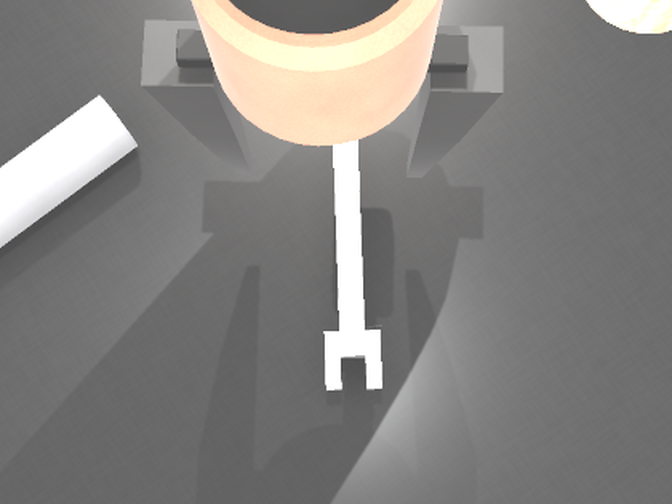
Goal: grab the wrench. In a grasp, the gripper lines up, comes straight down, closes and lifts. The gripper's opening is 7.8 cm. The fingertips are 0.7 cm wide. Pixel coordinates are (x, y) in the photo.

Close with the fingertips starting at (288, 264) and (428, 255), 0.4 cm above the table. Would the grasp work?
Yes
